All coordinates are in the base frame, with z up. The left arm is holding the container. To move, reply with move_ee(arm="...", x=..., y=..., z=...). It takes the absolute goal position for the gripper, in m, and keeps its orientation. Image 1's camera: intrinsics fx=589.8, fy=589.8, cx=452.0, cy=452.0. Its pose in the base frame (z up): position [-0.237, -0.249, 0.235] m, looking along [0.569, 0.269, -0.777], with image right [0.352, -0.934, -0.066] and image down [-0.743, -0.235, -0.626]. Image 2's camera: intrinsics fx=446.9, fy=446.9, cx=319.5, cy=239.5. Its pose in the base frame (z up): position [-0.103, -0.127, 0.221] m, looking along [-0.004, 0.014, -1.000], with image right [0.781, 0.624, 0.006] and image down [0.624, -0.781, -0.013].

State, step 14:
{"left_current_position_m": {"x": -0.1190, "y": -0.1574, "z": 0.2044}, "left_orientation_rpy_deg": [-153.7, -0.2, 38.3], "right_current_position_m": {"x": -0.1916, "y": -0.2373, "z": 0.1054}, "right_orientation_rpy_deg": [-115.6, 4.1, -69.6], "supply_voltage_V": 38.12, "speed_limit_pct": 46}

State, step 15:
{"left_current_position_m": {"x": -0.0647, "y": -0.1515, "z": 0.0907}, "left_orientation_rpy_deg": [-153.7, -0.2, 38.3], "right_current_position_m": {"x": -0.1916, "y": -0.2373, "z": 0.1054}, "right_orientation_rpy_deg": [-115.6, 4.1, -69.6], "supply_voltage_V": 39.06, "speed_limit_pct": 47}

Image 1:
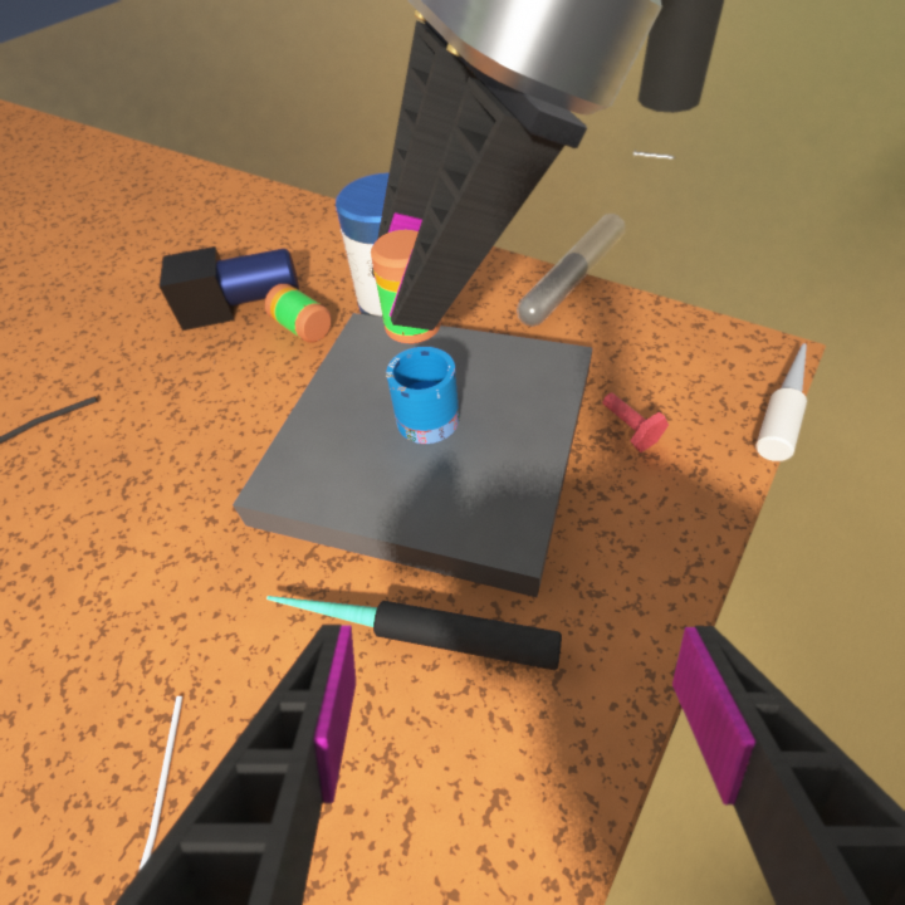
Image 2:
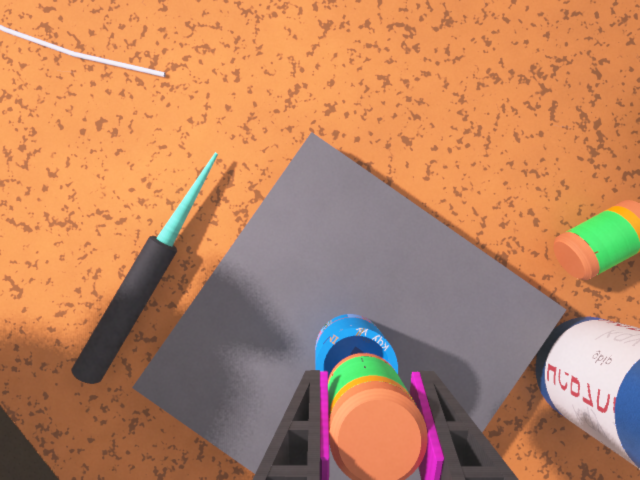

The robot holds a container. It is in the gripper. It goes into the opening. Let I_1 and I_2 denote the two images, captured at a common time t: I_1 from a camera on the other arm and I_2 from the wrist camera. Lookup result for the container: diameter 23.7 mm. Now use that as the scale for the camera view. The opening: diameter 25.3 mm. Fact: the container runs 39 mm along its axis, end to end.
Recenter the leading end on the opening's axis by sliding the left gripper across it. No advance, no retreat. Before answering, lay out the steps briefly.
Now at {"x": -0.0647, "y": -0.1515, "z": 0.0907}
Move by {"x": 0.0003, "y": -0.0003, "z": 0.0000}
x: -0.0647 + 0.0003 = -0.0644
y: -0.1515 - 0.0003 = -0.1518
z: 0.0907 + 0.0000 = 0.0907
Answer: move_ee(arm="left", x=-0.0644, y=-0.1518, z=0.0907)

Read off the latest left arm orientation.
[-153.7, -0.2, 38.3]

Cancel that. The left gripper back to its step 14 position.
move_ee(arm="left", x=-0.1190, y=-0.1574, z=0.2044)

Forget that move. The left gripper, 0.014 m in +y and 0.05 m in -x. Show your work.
Now at {"x": -0.0647, "y": -0.1515, "z": 0.0907}
Move by {"x": -0.0500, "y": 0.0140, "z": 0.0000}
x: -0.0647 - 0.0500 = -0.1147
y: -0.1515 + 0.0140 = -0.1375
z: 0.0907 + 0.0000 = 0.0907
Answer: move_ee(arm="left", x=-0.1147, y=-0.1375, z=0.0907)
